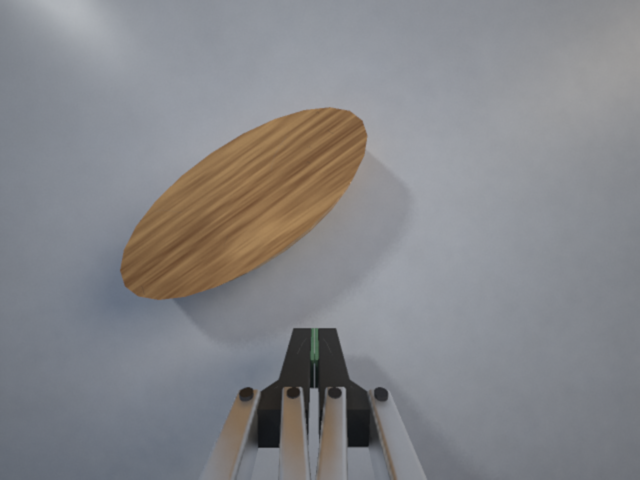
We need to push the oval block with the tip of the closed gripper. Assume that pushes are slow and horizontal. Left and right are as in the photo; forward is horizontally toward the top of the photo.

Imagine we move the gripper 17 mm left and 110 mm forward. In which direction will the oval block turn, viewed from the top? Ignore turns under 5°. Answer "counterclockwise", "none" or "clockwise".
counterclockwise

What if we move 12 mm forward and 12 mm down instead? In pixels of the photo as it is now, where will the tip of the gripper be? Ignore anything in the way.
(314, 311)
